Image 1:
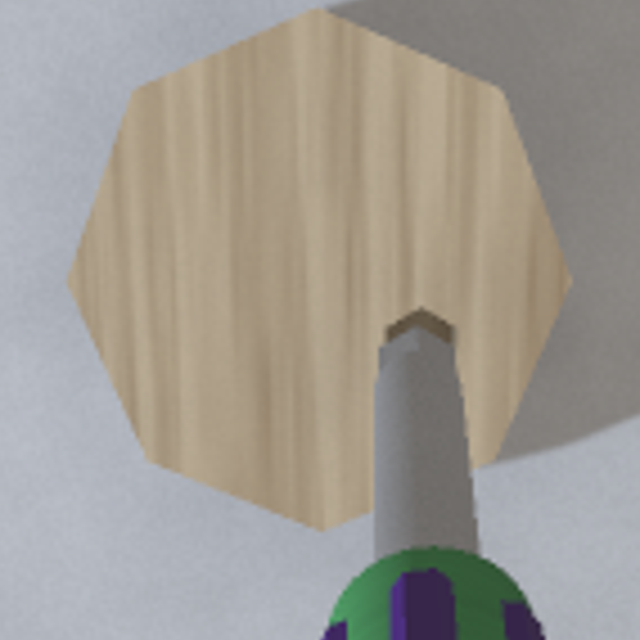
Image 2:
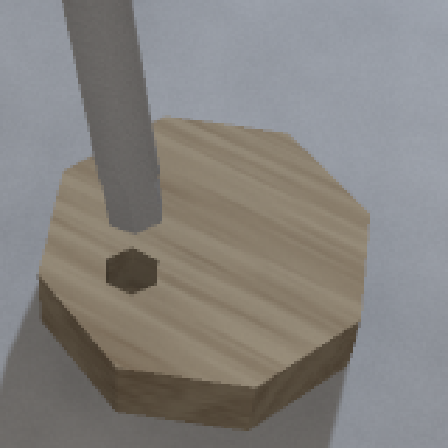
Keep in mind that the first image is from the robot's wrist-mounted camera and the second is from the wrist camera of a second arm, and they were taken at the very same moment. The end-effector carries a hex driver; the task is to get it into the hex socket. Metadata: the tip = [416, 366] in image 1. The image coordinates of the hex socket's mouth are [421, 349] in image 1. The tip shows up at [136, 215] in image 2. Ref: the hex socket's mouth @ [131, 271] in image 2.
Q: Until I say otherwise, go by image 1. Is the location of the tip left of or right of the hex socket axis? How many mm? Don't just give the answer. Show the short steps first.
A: Tip at [416, 366], hex socket at [421, 349]
Gap along the axis ≈ 14.9 mm
Pushed straight in, it lands at [413, 349]
Its miss has a component of 8.3 px left
Scale that way ≈ 8.19 px/mm
Offset = 8.3 / 8.19 = 1.0 mm
Final answer: 1.0 mm left

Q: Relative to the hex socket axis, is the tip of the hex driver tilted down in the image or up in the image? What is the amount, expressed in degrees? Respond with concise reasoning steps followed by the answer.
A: Tip at [416, 366]
50 mm back along its center line: [425, 529]
If it were straight, that would be at [431, 440]
The difference has a component of 90.8 px down in the image
At about 10.6 px/mm, that's 90.8 / 10.6 = 8.6 mm
Its rear end leans asin(8.6 / 50) = 10° that way, so its tip points up in the image
Final answer: 10° up

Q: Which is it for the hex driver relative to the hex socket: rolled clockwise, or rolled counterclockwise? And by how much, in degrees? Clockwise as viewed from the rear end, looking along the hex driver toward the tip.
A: 0°

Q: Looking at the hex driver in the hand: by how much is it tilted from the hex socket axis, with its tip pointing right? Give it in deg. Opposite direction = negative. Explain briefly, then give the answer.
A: Tip at [416, 366]
50 mm back along its center line: [425, 529]
If it were straight, that would be at [431, 440]
The difference has a component of 4.7 px left
At about 10.59 px/mm, that's 4.7 / 10.59 = 0.4 mm
Its rear end leans asin(0.4 / 50) = 0° that way
Final answer: 0
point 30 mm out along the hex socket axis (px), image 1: [429, 385]
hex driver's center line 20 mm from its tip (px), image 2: [120, 128]
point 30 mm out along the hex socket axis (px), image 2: [135, 161]
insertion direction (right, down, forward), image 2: [-0.02, 0.50, 0.87]
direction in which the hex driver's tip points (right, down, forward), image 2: [0.12, 0.58, 0.81]
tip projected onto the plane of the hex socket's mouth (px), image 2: [135, 267]

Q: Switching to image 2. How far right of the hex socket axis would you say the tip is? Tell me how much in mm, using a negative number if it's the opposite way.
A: 0.5

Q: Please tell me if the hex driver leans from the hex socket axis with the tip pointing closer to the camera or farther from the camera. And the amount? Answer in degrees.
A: 5° closer

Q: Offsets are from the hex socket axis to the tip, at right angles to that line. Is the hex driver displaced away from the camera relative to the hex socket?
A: Yes

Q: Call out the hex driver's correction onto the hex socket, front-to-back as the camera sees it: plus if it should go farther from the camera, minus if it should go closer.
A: -0.9 mm
